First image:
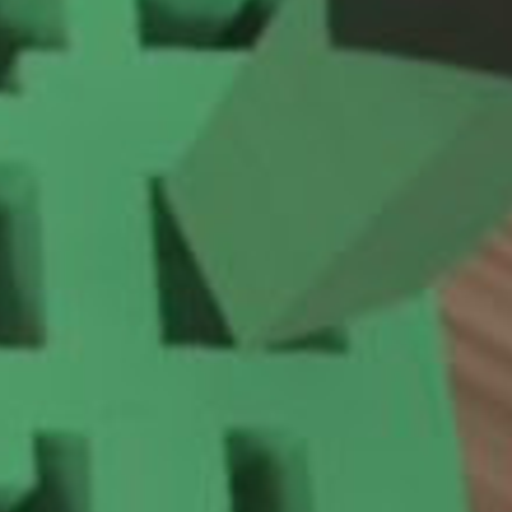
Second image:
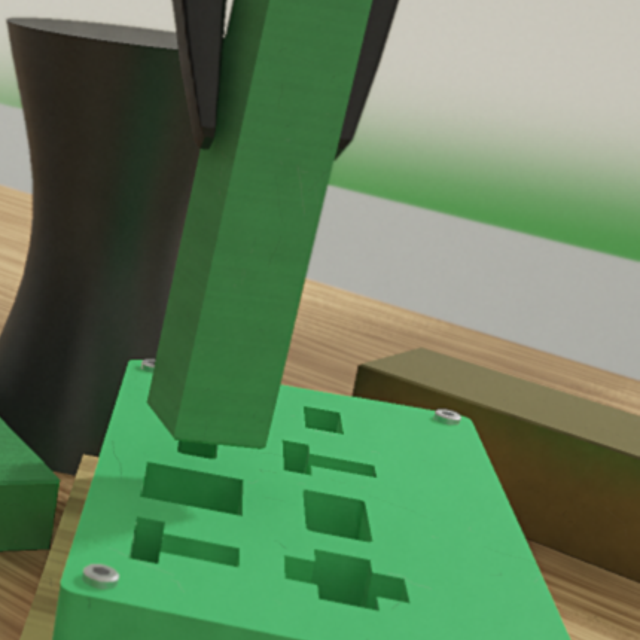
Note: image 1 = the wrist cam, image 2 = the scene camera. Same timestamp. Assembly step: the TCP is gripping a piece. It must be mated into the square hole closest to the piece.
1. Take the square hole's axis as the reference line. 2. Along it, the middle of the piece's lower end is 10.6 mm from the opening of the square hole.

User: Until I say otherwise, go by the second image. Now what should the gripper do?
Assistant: Swing the piece's rear end 3 degrees to the left, pivoting on its leading end. Turn it 20 degrees clockwise, as seen from its rear end. Move the piece 2.1 mm toward the viewer. Then slide it straight in.
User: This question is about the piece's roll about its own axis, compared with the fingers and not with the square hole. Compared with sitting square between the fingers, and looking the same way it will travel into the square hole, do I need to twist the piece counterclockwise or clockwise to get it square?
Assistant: clockwise
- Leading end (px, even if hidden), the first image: [285, 244]
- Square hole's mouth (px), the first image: [246, 261]
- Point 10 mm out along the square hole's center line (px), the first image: [282, 224]
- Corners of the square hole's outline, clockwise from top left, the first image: [147, 173], [329, 180], [350, 353], [161, 346]
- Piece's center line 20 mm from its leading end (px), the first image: [358, 160]
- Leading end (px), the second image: [203, 427]
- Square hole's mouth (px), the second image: [192, 487]
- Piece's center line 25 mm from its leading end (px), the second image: [234, 292]
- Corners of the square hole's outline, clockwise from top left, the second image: [147, 461], [243, 479], [242, 516], [139, 496]
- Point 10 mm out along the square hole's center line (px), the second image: [201, 434]
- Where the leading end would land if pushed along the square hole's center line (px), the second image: [194, 483]
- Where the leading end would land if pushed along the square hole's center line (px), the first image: [247, 282]
